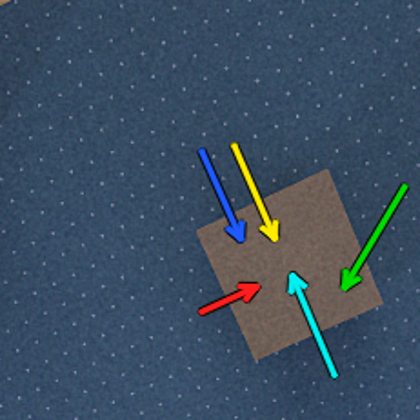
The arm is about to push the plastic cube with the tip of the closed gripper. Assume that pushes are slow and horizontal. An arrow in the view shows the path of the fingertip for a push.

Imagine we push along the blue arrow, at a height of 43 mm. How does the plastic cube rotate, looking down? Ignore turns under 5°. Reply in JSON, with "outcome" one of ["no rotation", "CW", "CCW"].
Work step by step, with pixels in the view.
The push goes from (201, 150) to (240, 239).
In the view, it goes mostly down.
The center of mass is at (290, 269).
The push's line passes left of the center of mass.
Pushing down, left of the center of mass, turns it counterclockwise.
Answer: {"outcome": "CCW"}
